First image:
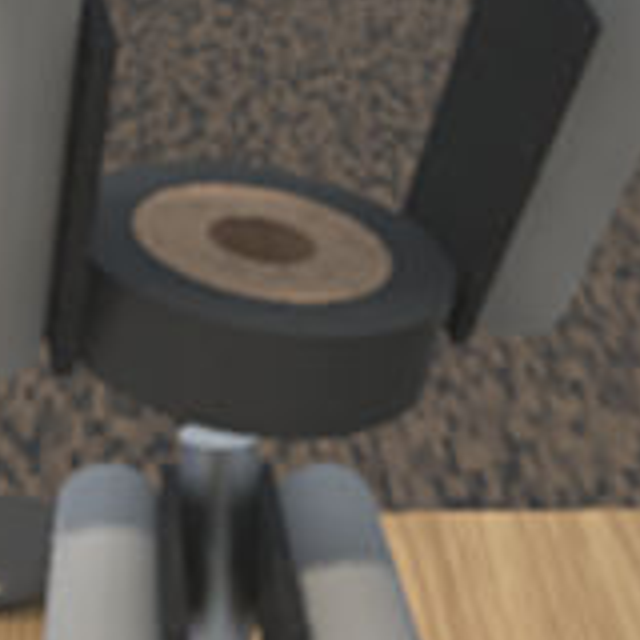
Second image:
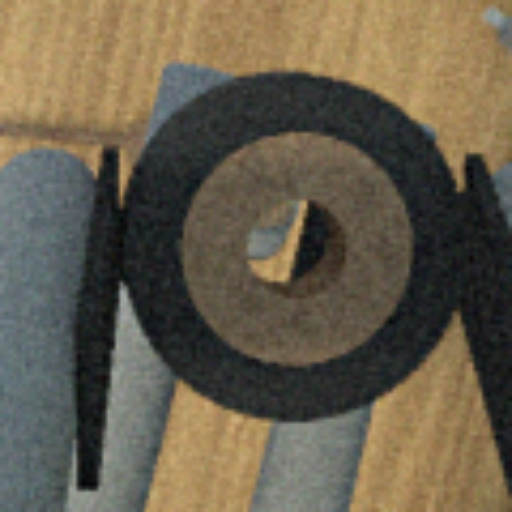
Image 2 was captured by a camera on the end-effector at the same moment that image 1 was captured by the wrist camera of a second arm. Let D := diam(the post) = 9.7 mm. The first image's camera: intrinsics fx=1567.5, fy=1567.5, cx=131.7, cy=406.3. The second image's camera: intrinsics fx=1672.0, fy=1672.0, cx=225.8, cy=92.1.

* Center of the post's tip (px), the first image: [219, 434]
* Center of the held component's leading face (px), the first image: [240, 342]
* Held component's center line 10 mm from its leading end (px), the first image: [258, 257]
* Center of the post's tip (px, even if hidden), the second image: [298, 116]
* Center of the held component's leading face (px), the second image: [281, 235]
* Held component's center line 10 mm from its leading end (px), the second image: [295, 246]
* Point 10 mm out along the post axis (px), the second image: [305, 99]
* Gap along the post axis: 16.1 mm
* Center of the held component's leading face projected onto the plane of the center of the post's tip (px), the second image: [273, 253]
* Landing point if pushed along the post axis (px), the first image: [237, 486]
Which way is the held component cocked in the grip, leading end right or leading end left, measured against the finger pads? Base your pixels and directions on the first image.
Left
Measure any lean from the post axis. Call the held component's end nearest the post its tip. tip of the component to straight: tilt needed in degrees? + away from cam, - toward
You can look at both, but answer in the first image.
-14°
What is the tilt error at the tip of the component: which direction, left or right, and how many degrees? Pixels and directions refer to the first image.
Left, 9°
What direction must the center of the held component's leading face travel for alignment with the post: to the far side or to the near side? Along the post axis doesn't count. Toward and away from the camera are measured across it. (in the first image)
Far side
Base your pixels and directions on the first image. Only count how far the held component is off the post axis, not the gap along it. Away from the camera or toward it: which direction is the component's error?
Toward the camera.
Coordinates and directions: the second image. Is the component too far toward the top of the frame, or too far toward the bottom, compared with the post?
Too far toward the bottom
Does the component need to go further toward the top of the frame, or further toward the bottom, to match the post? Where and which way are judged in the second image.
Further toward the top
